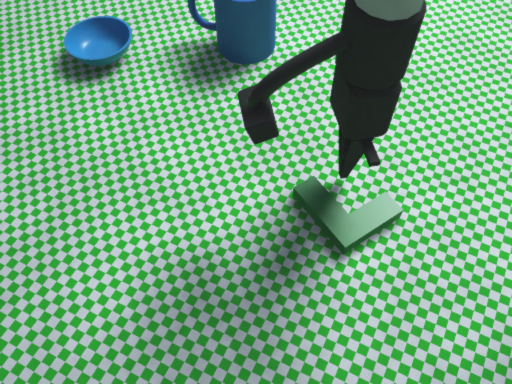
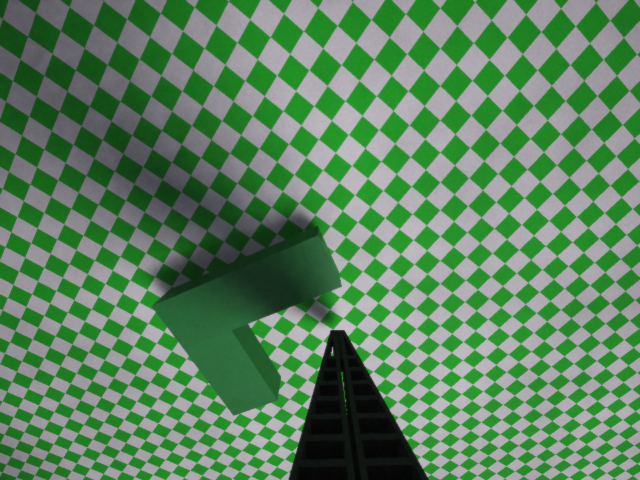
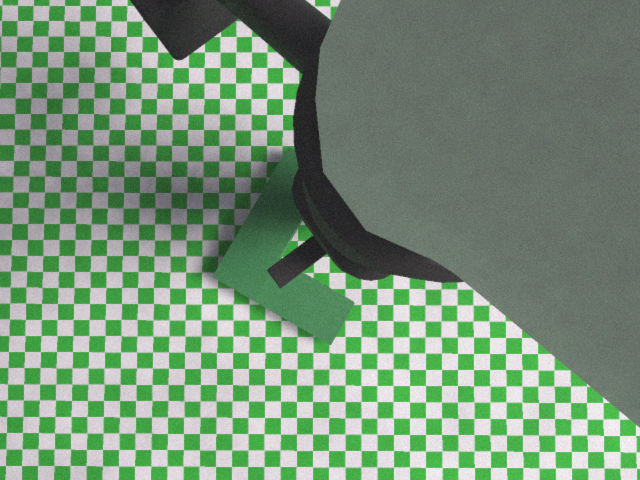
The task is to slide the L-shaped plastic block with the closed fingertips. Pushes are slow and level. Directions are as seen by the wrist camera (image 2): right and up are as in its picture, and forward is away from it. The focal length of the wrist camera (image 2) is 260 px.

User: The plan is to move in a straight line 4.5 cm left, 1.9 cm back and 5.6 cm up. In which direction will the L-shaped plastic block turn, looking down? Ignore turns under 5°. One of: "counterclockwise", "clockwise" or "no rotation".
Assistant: counterclockwise

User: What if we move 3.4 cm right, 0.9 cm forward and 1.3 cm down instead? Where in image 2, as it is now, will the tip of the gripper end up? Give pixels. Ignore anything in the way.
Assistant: (397, 352)
